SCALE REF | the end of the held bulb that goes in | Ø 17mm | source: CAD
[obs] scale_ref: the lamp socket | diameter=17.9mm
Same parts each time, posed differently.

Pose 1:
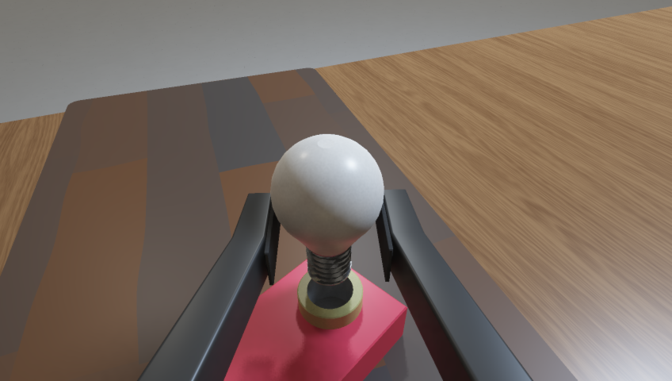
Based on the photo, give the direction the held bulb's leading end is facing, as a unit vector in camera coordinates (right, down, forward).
[0.01, 0.79, 0.62]

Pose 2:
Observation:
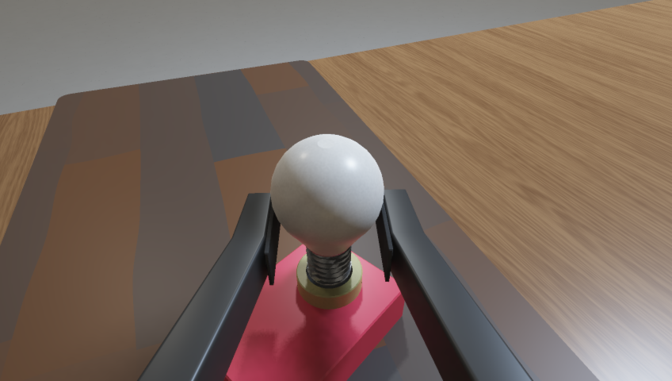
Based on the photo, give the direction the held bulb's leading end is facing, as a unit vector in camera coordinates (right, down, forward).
[0.01, 0.79, 0.62]

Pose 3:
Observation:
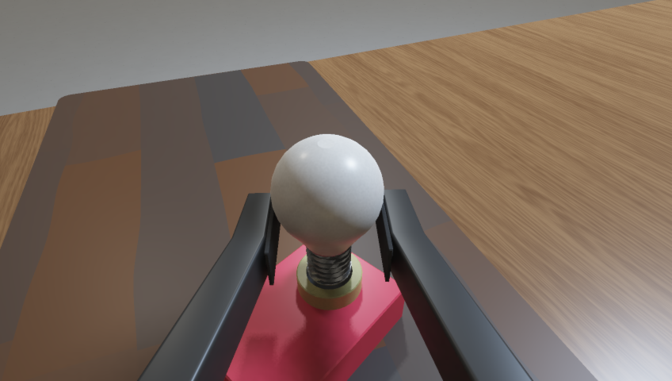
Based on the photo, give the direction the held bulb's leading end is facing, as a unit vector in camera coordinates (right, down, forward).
[0.01, 0.79, 0.62]

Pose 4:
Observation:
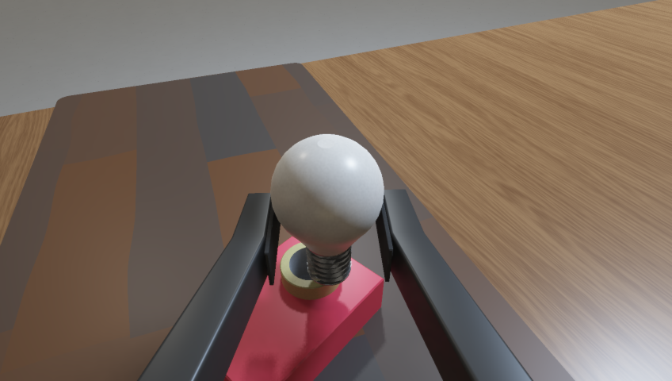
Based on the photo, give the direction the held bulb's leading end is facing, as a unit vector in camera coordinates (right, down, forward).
[0.01, 0.79, 0.62]
